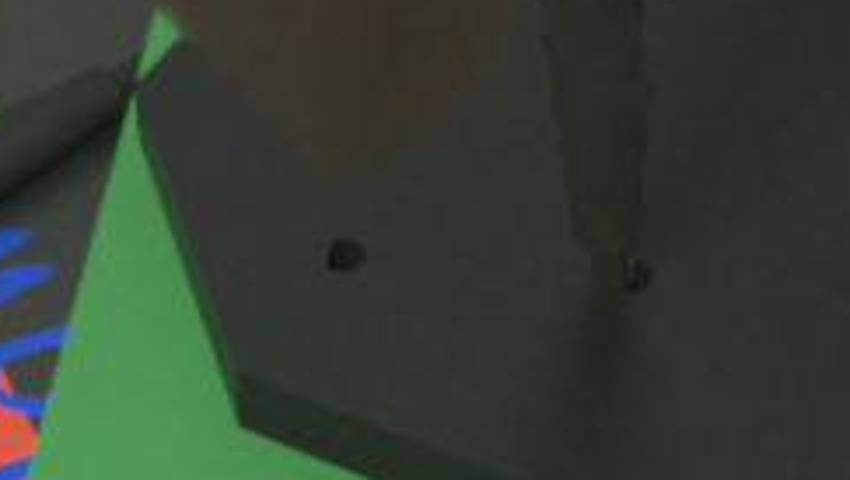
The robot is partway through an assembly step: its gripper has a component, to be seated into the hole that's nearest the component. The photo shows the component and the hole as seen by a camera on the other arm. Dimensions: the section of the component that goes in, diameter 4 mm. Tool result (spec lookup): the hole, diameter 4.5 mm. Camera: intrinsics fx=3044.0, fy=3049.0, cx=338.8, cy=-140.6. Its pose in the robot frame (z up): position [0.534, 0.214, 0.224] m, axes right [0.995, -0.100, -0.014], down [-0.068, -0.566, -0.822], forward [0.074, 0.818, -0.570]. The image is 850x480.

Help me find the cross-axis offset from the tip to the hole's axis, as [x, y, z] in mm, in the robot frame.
[1.8, 0.5, 0.0]

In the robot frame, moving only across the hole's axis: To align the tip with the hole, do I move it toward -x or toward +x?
+x

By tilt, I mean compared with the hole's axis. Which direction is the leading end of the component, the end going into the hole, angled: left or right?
right

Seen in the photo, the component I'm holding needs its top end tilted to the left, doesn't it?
No

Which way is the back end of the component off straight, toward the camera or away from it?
Toward the camera, by 3°.

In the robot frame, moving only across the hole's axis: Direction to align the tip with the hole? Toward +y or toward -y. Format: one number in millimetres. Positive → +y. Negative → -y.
0.5

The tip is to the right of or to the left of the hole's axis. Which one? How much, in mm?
1.7 mm left

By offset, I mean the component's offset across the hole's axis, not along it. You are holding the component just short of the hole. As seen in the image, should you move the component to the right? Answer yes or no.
Yes

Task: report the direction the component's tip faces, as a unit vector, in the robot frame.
[0.10, 0.04, -0.99]

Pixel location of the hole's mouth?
(630, 275)

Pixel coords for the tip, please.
(612, 277)

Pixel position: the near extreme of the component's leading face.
(611, 293)

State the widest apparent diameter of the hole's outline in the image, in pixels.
48

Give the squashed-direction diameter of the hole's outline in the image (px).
32

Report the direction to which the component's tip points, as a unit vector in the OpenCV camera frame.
[0.11, 0.79, 0.60]

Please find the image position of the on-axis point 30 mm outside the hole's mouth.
(643, 25)

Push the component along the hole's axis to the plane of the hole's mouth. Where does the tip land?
(612, 280)
